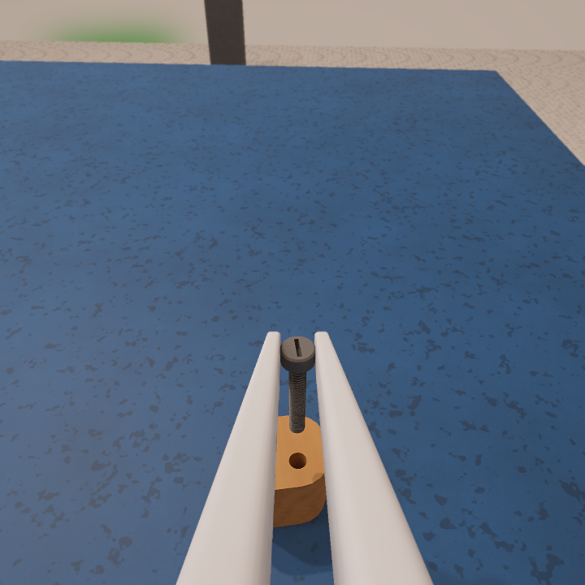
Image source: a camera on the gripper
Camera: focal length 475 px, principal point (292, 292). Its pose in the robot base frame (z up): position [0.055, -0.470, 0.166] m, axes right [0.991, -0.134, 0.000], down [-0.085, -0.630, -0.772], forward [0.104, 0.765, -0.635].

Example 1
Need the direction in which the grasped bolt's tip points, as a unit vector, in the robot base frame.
[0.00, 0.00, -1.00]
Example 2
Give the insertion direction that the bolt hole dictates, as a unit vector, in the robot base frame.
[0.00, 0.00, -1.00]
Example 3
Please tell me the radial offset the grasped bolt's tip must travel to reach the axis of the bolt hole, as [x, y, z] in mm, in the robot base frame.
[0.0, -2.3, 0.0]
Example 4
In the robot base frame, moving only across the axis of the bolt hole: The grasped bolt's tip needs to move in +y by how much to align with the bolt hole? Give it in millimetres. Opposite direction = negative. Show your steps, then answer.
Move right ≈ 0.4 mm, along [0.99, -0.15, 0.00]
Move away from the camera ≈ -2.3 mm, along [0.15, 0.99, 0.00]
y: 0.4 × -0.15 + -2.3 × 0.99 = -2.3 mm
Final answer: -2.3
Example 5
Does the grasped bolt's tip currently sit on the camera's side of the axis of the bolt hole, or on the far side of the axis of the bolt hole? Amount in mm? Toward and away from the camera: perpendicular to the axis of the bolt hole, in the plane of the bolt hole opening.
Far side, 2.3 mm
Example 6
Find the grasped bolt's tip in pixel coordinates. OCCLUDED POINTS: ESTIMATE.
(297, 427)
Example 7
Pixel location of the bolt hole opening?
(297, 460)
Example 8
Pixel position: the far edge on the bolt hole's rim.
(297, 452)
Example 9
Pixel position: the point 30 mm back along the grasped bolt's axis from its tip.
(297, 361)
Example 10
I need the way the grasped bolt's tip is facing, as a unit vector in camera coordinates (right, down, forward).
[0.00, 0.77, 0.64]
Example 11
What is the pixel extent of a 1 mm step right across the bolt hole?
3.1
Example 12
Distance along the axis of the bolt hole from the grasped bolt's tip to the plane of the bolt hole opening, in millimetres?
15.1 mm
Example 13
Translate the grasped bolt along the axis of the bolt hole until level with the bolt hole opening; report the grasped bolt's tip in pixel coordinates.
(296, 454)
